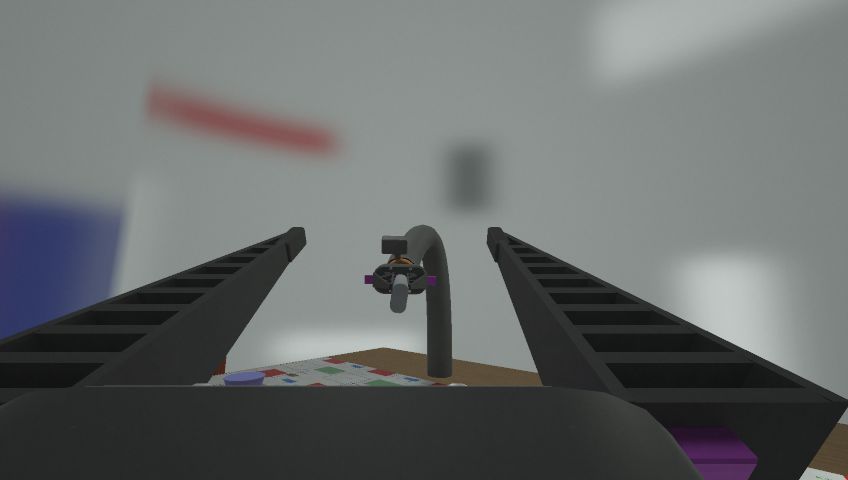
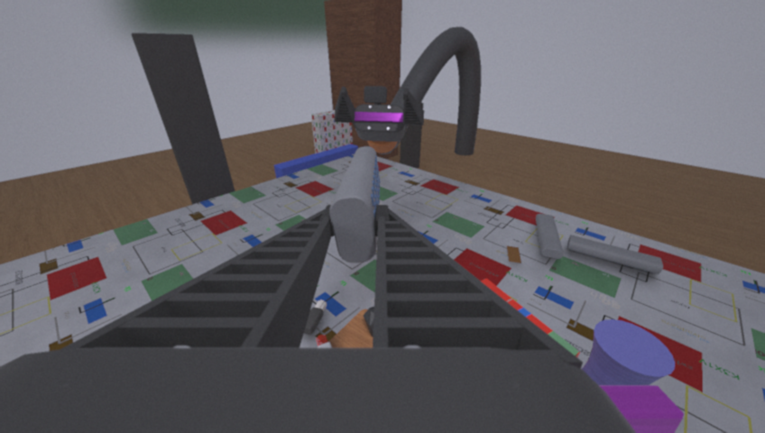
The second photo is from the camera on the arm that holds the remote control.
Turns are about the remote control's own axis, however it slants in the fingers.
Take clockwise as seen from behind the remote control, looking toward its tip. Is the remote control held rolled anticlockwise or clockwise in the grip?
Anticlockwise
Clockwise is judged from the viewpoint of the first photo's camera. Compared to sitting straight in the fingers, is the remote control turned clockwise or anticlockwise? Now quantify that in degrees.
Clockwise, 7 degrees
